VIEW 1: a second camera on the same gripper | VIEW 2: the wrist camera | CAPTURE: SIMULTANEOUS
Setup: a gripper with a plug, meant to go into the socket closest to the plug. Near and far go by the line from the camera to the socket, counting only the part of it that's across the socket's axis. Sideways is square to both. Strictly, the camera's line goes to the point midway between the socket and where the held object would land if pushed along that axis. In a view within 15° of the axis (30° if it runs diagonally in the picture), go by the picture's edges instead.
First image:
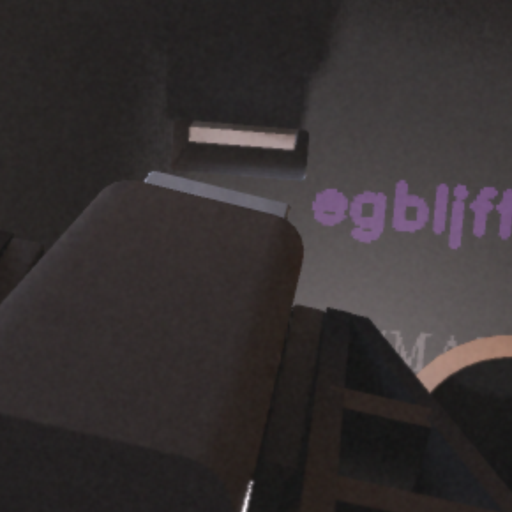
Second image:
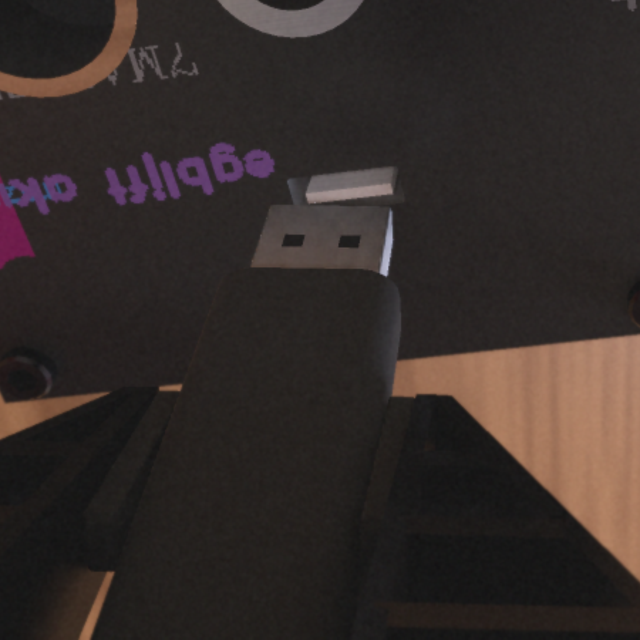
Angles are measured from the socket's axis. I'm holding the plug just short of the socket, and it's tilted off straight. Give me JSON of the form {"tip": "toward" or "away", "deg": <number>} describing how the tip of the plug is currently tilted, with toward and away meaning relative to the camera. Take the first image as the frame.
{"tip": "away", "deg": 4}
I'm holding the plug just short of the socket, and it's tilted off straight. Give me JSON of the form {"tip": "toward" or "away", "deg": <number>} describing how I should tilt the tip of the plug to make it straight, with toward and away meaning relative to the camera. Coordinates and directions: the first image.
{"tip": "toward", "deg": 4}
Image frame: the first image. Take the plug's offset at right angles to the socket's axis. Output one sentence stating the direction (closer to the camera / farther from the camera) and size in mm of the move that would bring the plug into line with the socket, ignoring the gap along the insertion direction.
Move it 2.5 mm closer to the camera.
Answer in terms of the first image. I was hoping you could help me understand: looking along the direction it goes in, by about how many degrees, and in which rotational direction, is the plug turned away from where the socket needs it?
10° clockwise
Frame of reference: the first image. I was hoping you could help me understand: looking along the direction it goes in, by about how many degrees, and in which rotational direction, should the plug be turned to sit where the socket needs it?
10° counterclockwise
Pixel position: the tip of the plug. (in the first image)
[214, 212]
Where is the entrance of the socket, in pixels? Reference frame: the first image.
[240, 150]
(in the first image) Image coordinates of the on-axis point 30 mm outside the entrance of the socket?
[183, 282]
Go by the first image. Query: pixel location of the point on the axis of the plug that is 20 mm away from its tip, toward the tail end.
[173, 292]
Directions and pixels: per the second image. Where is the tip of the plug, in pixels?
[332, 222]
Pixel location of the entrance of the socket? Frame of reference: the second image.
[346, 190]
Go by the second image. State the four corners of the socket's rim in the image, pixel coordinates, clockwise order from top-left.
[286, 178], [397, 165], [405, 202], [297, 215]
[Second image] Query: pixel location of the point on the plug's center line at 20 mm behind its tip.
[295, 371]
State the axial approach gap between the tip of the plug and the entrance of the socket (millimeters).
9.7
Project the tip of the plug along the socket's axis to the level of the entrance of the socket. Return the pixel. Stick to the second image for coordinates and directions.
[347, 171]
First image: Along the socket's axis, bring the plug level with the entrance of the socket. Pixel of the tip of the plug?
[230, 175]
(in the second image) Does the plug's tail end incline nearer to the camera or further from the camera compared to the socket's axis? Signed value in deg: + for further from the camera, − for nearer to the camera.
4
